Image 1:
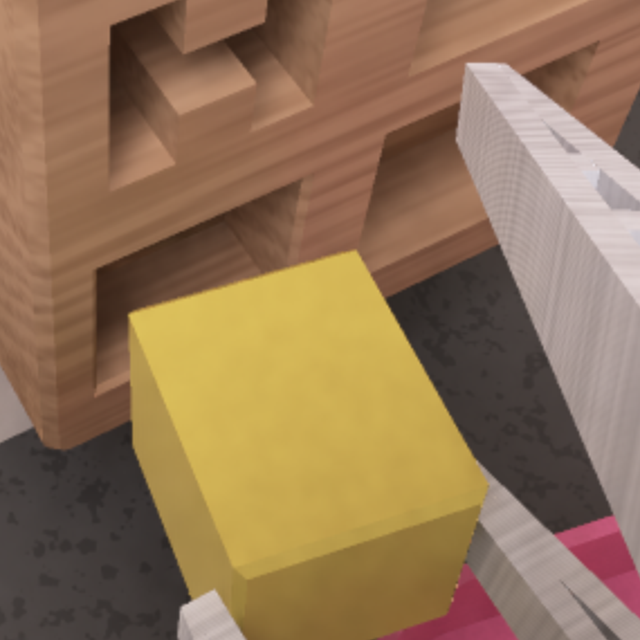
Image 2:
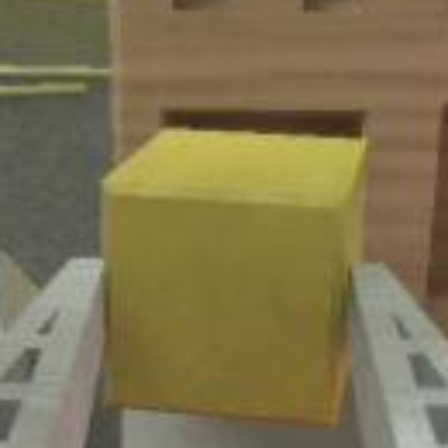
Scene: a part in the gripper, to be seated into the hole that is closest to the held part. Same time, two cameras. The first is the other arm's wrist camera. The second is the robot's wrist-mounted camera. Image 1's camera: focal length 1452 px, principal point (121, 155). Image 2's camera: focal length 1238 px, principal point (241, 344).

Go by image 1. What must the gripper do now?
Swing the part's tail end 7.5 degrees to the right and 8.1 degrees away from the viewer, pivoting on its leading end. Then push it straight in.
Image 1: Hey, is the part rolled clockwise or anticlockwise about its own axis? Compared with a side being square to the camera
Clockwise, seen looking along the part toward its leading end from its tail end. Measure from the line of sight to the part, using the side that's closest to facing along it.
clockwise
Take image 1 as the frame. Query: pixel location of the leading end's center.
(236, 344)
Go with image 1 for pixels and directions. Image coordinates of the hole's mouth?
(199, 289)
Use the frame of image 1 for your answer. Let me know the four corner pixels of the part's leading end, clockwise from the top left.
(134, 310), (342, 251), (324, 375), (138, 430)
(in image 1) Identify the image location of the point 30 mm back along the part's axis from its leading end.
(329, 544)
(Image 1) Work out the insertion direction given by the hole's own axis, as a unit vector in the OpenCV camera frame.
[-0.47, -0.70, 0.54]
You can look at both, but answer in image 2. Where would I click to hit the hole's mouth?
(262, 209)
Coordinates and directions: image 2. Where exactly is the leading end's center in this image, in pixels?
(263, 231)
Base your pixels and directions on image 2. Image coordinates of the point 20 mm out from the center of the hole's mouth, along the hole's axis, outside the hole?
(265, 256)
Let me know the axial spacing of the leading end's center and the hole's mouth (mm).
9.6 mm
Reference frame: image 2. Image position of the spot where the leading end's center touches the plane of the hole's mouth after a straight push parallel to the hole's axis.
(262, 210)
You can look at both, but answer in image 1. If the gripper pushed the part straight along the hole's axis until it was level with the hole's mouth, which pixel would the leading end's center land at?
(199, 289)
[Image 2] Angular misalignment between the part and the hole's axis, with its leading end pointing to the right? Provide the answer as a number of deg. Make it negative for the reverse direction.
9.5
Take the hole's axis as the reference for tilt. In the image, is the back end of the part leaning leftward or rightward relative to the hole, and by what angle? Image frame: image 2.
Leftward, 9.5°
